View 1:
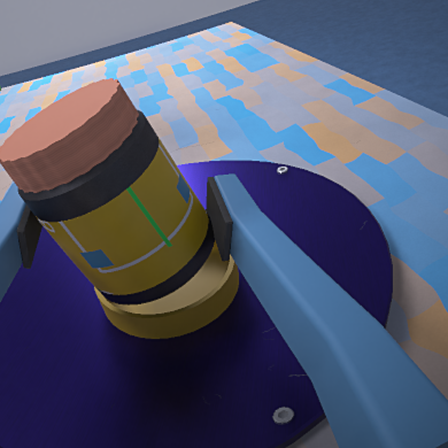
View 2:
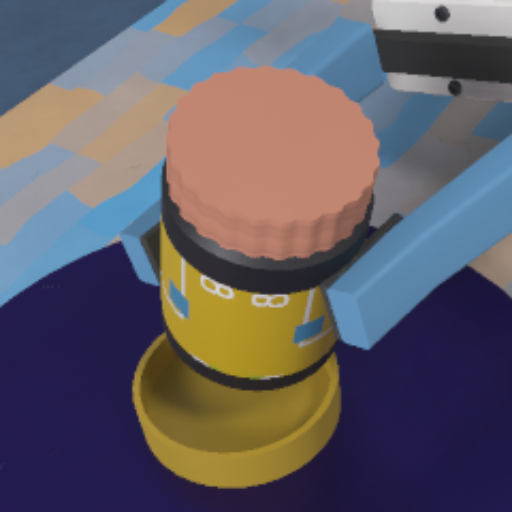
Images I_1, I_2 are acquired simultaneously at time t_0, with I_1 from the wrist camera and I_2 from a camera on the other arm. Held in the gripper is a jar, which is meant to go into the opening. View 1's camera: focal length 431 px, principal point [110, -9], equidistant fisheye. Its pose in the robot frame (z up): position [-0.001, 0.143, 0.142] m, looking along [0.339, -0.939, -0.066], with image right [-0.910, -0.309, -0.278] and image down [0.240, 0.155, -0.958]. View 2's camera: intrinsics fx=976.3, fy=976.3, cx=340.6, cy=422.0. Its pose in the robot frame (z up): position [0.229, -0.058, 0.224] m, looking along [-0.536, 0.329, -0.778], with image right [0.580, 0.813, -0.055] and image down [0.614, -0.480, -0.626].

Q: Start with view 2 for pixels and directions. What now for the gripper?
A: Tilt the jar's tail end 10 deg left and 11 deg away from the camera, pivoting on its lower end. Shift the jar 0.0076 m left and 0.0069 m toward the camera. Then push it straight in.
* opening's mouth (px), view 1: [163, 265]
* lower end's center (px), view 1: [157, 257]
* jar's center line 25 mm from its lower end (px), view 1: [122, 211]
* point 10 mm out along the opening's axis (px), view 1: [157, 248]
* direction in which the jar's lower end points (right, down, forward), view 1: [0.51, 0.86, 0.06]
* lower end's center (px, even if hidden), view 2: [252, 319]
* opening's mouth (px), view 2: [235, 376]
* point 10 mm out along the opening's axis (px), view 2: [230, 352]
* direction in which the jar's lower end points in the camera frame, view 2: [-0.15, 0.49, 0.86]
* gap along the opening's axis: 0.0140 m
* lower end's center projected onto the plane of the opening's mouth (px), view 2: [258, 353]
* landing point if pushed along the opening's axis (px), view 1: [165, 282]
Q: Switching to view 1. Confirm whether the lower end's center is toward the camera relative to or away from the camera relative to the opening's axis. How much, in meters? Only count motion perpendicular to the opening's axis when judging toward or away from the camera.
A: 0.0102 m toward
